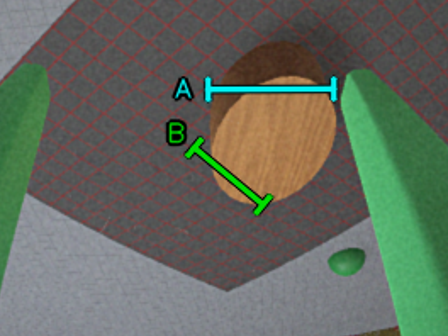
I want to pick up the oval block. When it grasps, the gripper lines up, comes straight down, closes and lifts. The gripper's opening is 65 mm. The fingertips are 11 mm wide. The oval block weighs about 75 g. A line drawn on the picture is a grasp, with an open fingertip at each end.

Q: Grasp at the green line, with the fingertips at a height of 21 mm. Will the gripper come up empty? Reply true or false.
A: true
